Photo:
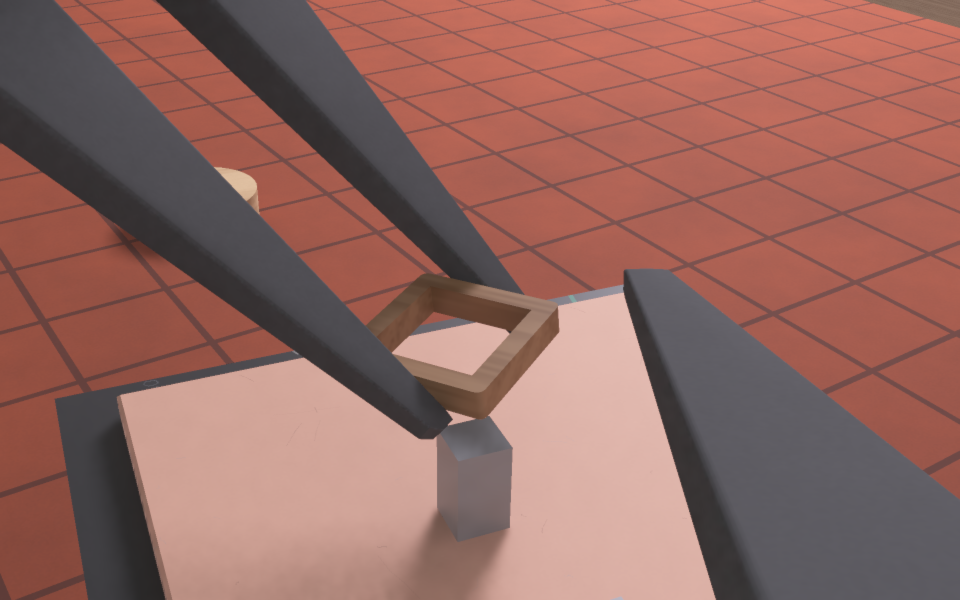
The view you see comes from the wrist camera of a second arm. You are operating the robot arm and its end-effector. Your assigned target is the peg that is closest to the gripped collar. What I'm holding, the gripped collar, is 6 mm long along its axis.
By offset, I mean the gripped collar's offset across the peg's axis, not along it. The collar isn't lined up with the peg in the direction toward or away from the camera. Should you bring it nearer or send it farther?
Nearer

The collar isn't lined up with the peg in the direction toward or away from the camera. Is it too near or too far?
Too far

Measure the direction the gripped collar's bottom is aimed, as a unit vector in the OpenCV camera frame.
[0.08, 0.84, 0.53]

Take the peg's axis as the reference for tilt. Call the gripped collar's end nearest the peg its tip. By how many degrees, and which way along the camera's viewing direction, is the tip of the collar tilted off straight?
2.7° away from the camera

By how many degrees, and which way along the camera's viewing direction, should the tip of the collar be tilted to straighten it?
2.7° toward the camera

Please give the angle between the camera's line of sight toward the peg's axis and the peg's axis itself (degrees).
53.3°

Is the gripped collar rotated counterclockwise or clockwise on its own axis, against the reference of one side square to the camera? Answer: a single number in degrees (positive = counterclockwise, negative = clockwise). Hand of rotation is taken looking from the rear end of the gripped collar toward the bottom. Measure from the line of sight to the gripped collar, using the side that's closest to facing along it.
-34.7

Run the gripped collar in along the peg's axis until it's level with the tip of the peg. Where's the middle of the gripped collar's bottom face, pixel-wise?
[452, 394]

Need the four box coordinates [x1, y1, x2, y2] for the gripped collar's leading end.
[339, 297, 562, 422]

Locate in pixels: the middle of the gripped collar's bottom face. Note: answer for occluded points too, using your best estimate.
[453, 354]

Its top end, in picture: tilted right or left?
left

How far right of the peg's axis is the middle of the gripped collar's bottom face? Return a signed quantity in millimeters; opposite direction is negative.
-3.8

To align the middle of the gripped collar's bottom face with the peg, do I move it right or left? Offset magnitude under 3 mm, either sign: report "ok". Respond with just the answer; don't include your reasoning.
Right

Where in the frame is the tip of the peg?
[474, 437]

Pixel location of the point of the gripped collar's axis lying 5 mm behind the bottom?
[450, 331]

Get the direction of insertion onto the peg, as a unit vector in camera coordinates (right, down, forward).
[-0.02, 0.87, 0.50]
